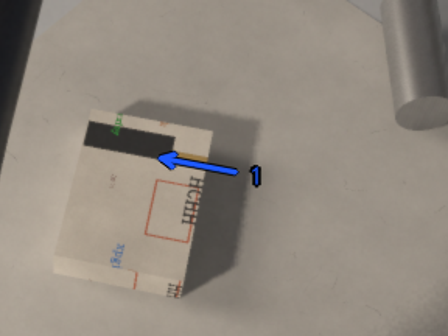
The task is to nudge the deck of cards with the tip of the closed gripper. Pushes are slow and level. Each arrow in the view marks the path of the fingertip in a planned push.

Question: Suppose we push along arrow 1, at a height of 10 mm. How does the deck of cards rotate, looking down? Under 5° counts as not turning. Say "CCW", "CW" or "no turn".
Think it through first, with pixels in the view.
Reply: The push goes from [235, 172] to [161, 158].
In the view, it goes mostly left.
The center of mass is at [134, 201].
The push's line passes above the center of mass.
Pushing left, above the center of mass, turns it counterclockwise.
Answer: CCW
